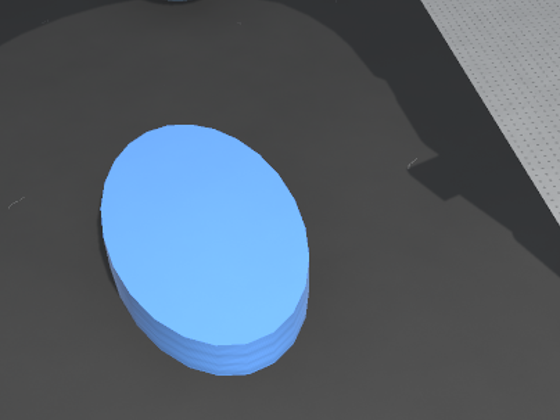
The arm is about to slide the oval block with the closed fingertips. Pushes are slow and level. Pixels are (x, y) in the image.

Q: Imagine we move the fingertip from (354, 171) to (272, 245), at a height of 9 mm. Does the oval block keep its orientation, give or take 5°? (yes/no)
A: no
